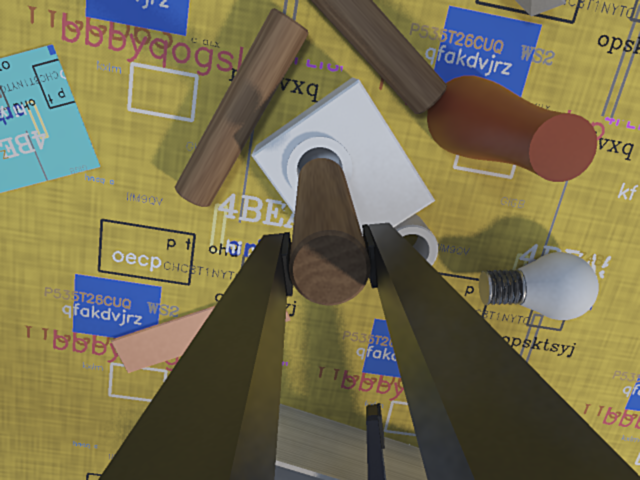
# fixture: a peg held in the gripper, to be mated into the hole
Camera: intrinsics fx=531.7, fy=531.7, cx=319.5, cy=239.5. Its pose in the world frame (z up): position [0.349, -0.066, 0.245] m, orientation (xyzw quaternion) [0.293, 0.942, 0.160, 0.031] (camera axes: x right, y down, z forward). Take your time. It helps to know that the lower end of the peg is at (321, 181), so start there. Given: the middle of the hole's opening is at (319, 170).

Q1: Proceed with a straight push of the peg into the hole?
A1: Yes. It's lined up and straight, so slide it straight in.
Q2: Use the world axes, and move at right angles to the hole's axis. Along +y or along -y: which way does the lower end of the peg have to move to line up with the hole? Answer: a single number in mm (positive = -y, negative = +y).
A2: 0.1
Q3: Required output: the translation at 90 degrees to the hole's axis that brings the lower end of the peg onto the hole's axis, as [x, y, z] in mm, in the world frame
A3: [0.0, -0.1, 0.0]
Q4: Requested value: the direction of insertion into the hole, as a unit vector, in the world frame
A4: [0.00, 0.00, -1.00]
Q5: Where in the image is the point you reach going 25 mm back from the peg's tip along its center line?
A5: (323, 197)
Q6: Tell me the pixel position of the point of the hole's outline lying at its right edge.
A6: (342, 170)
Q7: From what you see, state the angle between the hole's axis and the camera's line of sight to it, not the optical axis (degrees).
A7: 11
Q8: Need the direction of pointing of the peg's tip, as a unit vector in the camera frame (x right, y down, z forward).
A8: [-0.02, -0.32, 0.95]
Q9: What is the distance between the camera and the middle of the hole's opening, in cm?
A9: 21.9 cm
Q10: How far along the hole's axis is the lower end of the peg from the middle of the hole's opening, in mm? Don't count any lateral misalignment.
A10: Unclear when looking along the axis: probably 16 to 39 mm. A look from the side would settle it.
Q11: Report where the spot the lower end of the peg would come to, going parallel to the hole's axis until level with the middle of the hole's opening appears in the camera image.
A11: (319, 170)
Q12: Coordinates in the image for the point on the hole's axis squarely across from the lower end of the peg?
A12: (321, 180)
